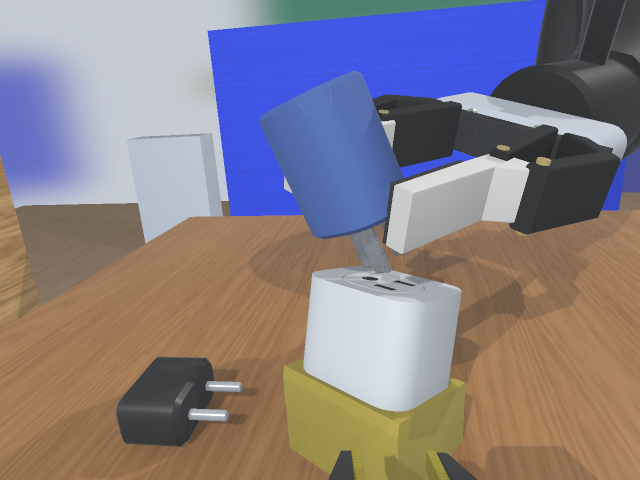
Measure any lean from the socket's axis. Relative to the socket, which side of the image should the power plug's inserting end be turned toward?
Left

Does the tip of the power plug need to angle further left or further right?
Further left

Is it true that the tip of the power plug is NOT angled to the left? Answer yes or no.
yes

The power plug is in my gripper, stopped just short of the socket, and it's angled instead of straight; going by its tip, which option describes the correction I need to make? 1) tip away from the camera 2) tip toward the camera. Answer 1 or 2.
2

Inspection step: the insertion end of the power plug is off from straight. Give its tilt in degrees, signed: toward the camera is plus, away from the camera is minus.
-13°

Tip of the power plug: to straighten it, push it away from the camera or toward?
Toward

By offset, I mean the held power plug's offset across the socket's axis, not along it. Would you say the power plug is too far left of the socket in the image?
Yes
